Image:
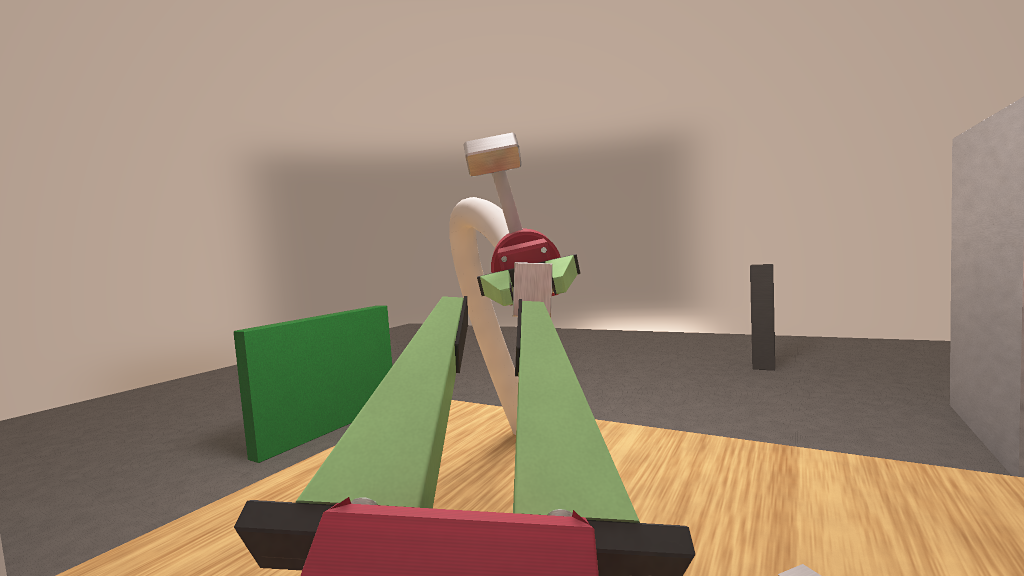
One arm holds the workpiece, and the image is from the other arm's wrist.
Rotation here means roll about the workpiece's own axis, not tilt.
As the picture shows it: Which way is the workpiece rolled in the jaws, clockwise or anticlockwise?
Clockwise
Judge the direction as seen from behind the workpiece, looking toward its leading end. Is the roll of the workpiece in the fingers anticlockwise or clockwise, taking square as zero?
Anticlockwise
